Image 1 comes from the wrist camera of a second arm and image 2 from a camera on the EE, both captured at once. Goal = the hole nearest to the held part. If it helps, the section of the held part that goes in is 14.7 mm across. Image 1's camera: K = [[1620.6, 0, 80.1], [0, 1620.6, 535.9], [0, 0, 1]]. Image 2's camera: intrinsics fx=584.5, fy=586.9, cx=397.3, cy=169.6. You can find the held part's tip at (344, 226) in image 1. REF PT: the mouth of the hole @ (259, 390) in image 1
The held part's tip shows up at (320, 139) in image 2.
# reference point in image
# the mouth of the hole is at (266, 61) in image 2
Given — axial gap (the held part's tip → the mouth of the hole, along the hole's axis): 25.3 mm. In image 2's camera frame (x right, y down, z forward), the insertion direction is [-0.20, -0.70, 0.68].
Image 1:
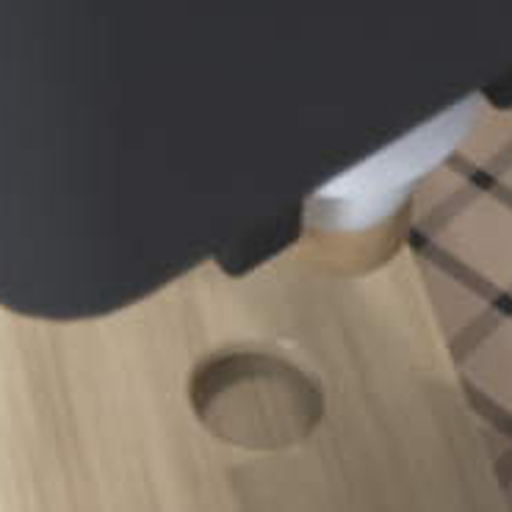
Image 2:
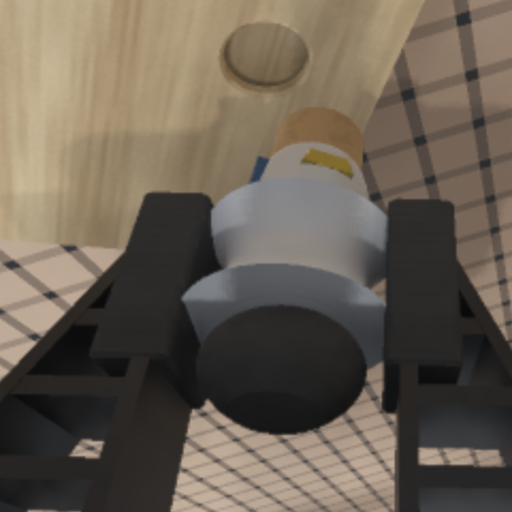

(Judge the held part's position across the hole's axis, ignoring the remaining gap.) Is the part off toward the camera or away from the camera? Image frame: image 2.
toward the camera

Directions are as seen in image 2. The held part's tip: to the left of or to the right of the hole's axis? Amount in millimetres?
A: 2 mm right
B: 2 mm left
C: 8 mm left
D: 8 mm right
D

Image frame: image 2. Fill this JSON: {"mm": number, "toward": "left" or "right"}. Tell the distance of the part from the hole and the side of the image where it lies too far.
{"mm": 8, "toward": "right"}

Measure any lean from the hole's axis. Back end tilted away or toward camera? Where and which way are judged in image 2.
toward

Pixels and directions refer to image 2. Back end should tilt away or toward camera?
away

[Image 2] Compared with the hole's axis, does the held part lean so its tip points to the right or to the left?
Right

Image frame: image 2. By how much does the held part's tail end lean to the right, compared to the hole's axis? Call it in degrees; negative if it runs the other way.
-12

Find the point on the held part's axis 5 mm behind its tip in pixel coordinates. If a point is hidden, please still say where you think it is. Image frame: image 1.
(344, 199)

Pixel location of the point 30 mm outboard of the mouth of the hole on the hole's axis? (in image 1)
(298, 229)

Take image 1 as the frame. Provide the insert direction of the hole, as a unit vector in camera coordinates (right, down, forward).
[-0.05, 0.51, 0.86]

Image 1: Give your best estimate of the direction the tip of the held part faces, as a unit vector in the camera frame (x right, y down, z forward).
[0.15, 0.43, 0.89]

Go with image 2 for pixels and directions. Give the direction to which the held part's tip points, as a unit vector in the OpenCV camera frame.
[0.01, -0.68, 0.73]

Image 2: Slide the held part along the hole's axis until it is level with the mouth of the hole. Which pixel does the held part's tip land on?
(306, 55)

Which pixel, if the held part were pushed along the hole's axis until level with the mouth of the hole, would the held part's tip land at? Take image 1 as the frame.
(306, 361)

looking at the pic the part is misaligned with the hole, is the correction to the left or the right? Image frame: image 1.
to the left

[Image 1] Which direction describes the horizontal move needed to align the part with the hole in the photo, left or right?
Left
